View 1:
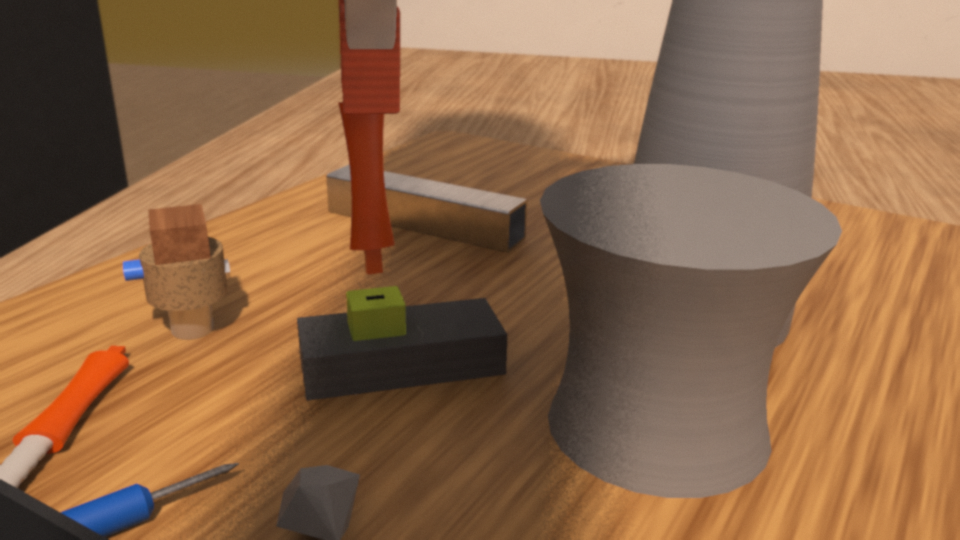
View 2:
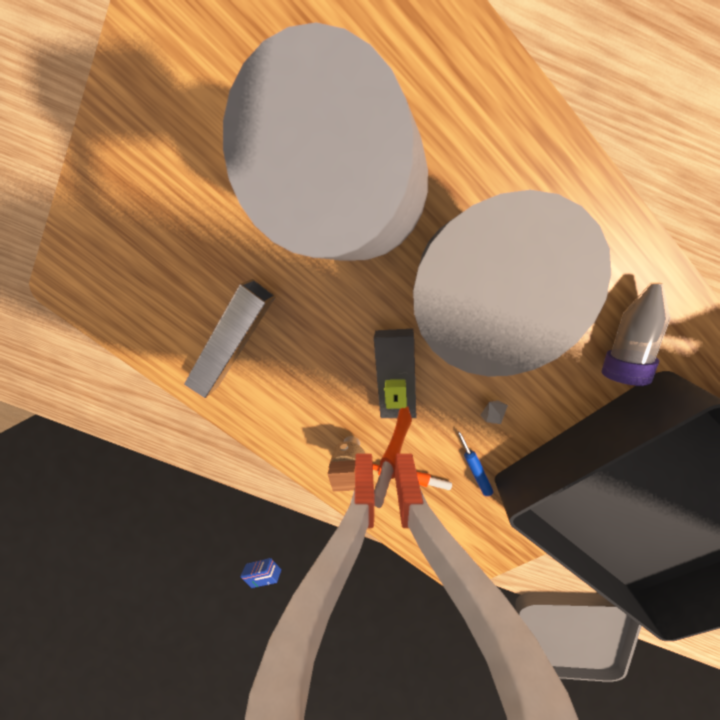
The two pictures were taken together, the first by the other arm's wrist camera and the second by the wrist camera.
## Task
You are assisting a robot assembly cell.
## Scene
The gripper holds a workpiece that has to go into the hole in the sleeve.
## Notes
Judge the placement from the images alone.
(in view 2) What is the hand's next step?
Tilt the workpiece's tail end 12 degrees right, pivoting on its tip. Twist it 10 degrees clockwise, as seen from its tail end. Move the workpiece 8 mm left and 1 mm closer to the camera. Then slide it straight in.
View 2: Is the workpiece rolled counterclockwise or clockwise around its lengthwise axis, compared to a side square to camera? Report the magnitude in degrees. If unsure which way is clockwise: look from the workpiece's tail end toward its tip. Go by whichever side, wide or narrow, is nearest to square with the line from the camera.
Can't tell exactly from this view: somewhere between 0 degrees and 39 degrees counterclockwise. A closer look or another angle would help.
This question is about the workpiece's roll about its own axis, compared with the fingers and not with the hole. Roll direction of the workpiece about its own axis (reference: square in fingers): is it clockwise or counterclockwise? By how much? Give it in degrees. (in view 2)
Can't tell exactly from this view: somewhere between 7 degrees clockwise and 25 degrees counterclockwise. A closer look or another angle would help.
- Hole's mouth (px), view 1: [375, 297]
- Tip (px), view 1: [374, 273]
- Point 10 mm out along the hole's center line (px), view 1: [374, 269]
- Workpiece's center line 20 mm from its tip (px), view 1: [369, 209]
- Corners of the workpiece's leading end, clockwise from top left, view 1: [365, 273], [381, 271], [382, 272], [367, 274]
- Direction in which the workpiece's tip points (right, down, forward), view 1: [0.04, 0.97, 0.23]
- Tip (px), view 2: [407, 409]
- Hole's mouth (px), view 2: [395, 398]
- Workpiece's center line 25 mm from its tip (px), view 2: [399, 434]
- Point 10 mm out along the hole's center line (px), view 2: [395, 406]
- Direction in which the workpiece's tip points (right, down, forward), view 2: [0.32, -0.42, 0.85]
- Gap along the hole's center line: 12 mm
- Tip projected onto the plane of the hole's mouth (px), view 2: [407, 399]
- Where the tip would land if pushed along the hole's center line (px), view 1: [375, 308]
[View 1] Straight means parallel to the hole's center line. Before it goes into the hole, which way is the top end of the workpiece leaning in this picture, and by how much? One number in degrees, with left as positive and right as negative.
2°
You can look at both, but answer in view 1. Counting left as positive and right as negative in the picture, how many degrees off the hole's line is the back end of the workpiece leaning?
2°
